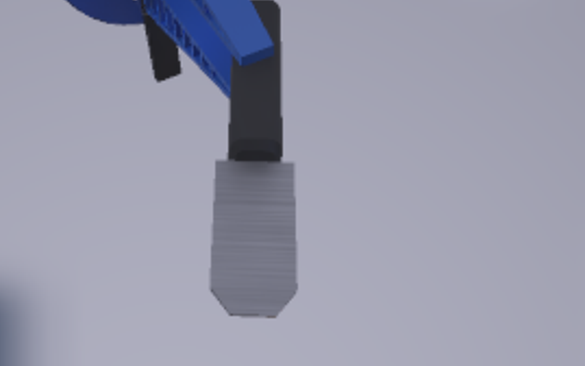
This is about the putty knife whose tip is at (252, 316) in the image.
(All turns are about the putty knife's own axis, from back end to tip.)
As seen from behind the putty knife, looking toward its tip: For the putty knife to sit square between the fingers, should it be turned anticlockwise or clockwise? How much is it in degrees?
9° clockwise
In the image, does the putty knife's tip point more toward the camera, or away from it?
Toward
